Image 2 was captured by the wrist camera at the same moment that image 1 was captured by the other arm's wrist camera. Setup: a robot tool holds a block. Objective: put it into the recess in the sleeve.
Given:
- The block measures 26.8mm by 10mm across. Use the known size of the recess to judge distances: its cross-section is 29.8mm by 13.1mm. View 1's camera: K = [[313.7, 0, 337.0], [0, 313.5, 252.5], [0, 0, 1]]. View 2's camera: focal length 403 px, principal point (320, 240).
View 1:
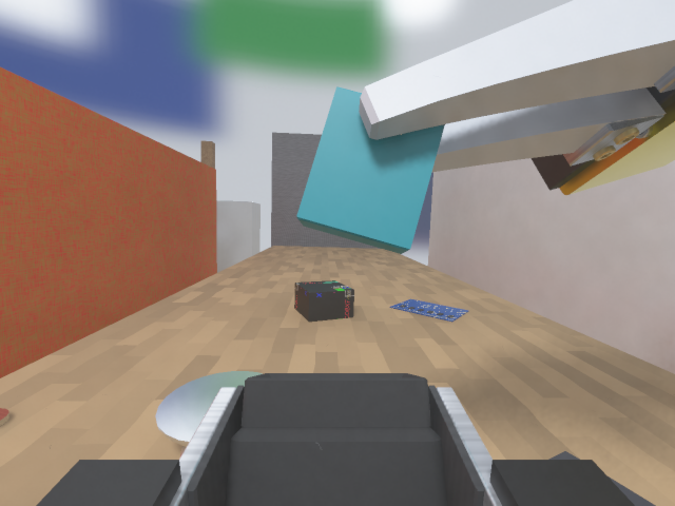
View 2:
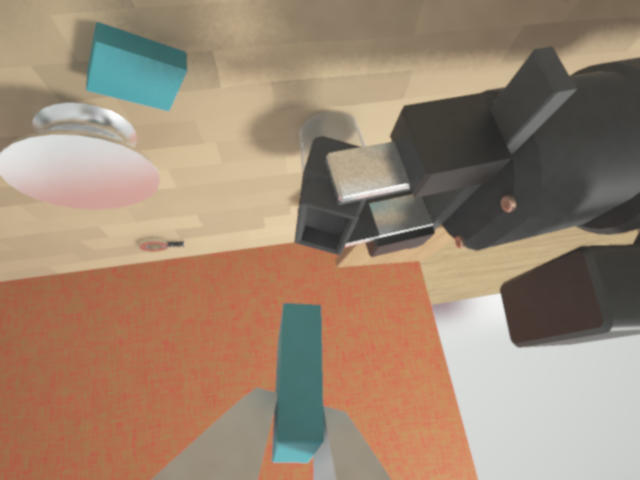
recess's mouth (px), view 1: (336, 375)
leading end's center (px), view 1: (352, 237)
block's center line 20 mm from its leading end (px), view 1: (374, 160)
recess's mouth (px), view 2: (322, 232)
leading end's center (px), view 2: (297, 324)
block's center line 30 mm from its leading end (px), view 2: (295, 439)
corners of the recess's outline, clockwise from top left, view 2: (305, 207), (349, 219), (335, 252), (300, 242)
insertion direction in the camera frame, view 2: [0.25, -0.90, 0.36]
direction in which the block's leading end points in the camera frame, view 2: [-0.01, -0.80, 0.60]
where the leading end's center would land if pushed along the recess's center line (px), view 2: (324, 228)
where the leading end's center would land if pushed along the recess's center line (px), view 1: (354, 375)
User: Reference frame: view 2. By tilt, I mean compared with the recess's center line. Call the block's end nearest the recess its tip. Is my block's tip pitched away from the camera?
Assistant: Yes.
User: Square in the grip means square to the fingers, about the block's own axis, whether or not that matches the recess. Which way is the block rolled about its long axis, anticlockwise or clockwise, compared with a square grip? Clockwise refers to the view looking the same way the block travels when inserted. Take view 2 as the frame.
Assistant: anticlockwise
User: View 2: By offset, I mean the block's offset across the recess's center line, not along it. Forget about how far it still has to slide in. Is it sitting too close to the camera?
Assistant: Yes
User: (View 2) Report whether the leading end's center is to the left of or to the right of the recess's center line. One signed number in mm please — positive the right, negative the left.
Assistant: 0.3
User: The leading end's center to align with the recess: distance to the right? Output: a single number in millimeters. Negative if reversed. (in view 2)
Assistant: -0.3
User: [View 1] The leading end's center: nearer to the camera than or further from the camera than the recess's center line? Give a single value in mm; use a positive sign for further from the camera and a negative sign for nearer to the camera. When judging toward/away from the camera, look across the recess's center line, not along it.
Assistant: -0.1
